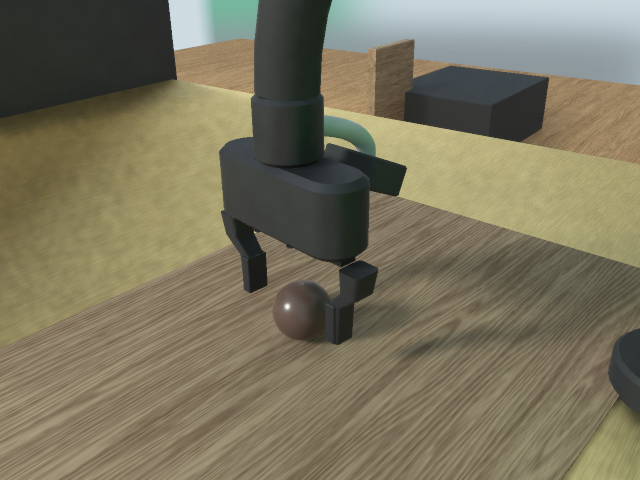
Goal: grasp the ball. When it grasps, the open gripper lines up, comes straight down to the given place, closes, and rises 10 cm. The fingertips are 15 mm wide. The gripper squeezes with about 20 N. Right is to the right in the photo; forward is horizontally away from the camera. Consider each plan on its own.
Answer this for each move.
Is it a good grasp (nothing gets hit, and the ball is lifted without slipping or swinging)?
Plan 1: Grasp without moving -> Yes.
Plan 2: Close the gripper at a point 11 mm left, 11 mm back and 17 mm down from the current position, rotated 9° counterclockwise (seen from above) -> No.
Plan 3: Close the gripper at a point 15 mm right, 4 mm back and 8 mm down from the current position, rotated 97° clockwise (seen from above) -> Yes.
